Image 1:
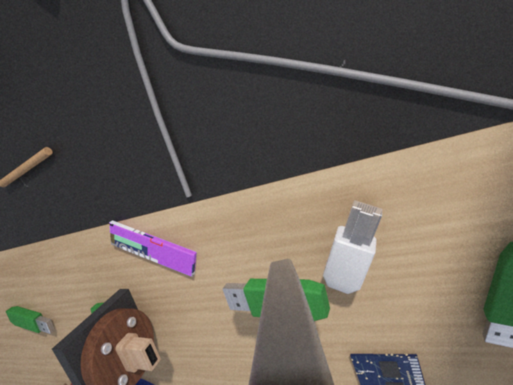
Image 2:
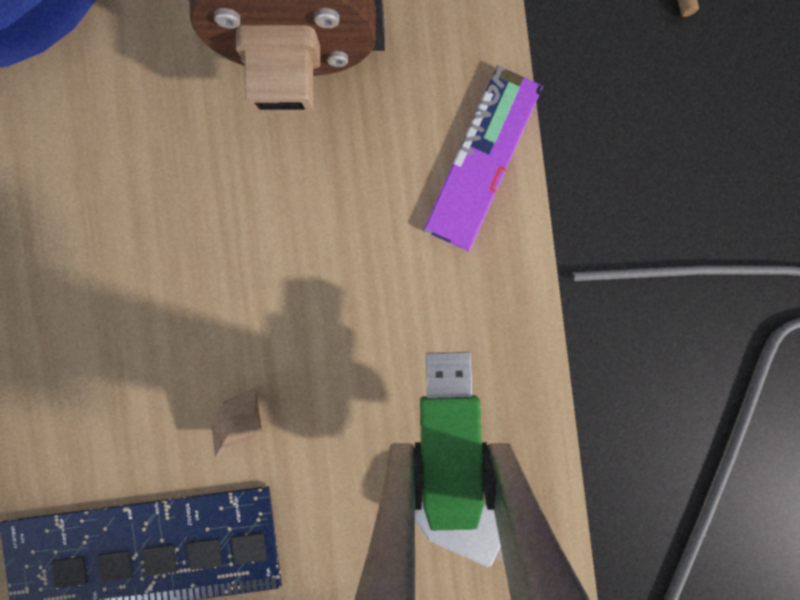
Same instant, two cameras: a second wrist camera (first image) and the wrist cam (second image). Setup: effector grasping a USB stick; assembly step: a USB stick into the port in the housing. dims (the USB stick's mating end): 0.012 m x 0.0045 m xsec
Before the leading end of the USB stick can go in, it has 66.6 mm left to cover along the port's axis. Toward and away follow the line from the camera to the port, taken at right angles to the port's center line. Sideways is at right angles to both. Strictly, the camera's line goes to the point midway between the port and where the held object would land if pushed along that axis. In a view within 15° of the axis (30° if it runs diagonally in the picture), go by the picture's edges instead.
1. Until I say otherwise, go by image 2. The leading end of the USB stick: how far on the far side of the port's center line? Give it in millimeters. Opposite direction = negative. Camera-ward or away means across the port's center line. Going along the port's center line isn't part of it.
-4
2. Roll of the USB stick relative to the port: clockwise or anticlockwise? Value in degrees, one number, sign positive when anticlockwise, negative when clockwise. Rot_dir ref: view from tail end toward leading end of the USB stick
1
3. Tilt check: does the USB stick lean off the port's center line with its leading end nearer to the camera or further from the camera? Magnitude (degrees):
Further, 3°
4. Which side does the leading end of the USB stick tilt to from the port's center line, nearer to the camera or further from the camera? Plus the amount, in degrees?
Further, 3°
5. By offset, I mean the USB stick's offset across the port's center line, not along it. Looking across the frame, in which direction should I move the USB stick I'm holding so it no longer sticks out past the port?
To the left.
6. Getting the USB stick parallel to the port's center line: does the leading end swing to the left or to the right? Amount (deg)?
Right, 1°
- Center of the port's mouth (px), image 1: (151, 354)
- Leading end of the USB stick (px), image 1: (228, 296)
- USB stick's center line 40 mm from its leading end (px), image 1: (311, 300)
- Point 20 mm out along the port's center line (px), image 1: (178, 358)
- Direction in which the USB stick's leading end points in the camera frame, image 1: [-0.89, 0.10, 0.45]
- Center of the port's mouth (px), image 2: (280, 106)
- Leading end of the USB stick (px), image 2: (447, 352)
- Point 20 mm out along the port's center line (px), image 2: (281, 180)
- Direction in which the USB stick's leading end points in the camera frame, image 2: [-0.03, -1.00, 0.04]
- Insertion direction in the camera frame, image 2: [-0.01, -1.00, -0.01]
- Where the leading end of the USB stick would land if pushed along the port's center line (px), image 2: (445, 104)
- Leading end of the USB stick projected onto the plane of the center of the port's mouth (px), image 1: (121, 293)
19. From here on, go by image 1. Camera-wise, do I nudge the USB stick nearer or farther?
farther
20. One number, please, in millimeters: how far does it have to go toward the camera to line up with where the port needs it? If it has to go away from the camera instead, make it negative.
-32 mm
